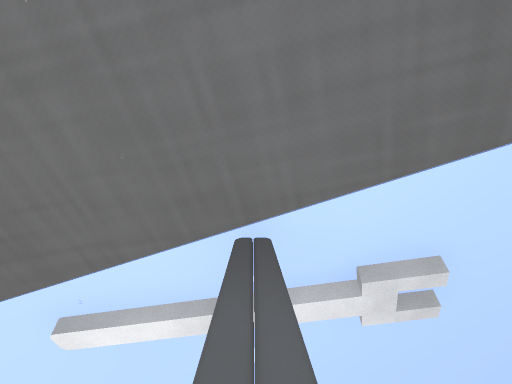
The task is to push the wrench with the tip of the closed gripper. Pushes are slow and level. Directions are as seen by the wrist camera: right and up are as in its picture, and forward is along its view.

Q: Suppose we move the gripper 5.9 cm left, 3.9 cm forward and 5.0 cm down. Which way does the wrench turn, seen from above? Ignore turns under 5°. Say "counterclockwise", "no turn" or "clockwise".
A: counterclockwise
